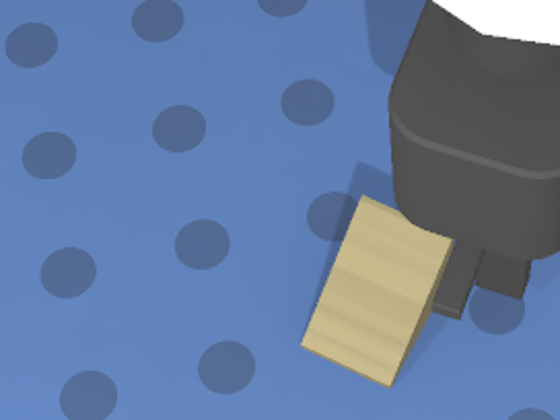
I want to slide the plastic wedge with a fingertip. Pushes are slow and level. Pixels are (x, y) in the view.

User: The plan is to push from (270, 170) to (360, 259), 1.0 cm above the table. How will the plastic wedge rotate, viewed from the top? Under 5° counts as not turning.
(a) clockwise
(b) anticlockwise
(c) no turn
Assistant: c
